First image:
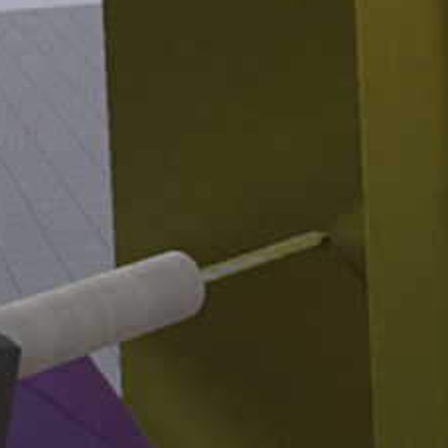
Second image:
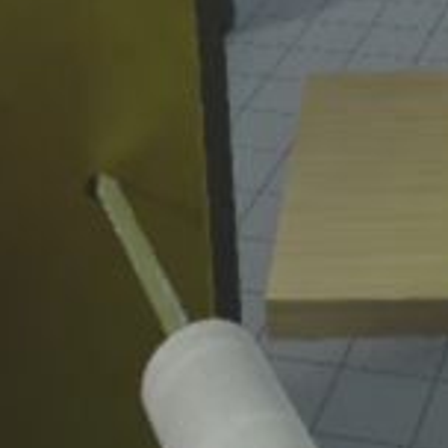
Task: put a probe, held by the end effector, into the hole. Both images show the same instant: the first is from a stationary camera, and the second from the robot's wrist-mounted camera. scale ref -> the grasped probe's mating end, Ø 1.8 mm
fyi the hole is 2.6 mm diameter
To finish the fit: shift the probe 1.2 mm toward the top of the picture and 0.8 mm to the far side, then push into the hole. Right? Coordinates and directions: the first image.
Not yet. That move goes the wrong way. Tilt the probe's tail end 3° toward the top of the picture and 15° to the far side, pivoting on its tip. Move the probe 1.2 mm toward the bottom of the picture and 0.8 mm to the far side. Then push it straight in.
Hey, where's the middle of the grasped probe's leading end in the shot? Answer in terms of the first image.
[325, 234]
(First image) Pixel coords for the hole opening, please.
[325, 242]
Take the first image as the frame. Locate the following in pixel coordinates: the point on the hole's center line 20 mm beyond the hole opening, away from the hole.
[215, 269]
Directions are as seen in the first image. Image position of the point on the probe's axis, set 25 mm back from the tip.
[219, 270]
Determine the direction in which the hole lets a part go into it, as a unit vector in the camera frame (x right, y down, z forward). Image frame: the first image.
[0.78, -0.06, 0.62]
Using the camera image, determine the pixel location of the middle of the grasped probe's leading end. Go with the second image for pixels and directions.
[100, 174]
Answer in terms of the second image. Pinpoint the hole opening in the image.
[97, 187]
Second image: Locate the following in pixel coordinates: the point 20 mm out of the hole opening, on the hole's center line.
[83, 314]
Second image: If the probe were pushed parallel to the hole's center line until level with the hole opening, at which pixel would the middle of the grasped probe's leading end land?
[101, 173]
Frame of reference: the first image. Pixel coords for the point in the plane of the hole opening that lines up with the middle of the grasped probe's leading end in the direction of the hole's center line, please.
[326, 234]
